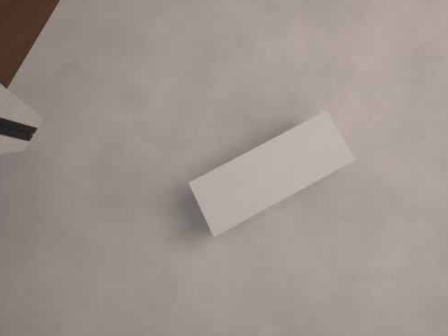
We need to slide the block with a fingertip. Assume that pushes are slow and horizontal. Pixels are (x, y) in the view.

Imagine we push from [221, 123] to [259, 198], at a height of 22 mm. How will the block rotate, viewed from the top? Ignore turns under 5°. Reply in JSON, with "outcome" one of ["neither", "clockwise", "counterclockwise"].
{"outcome": "counterclockwise"}
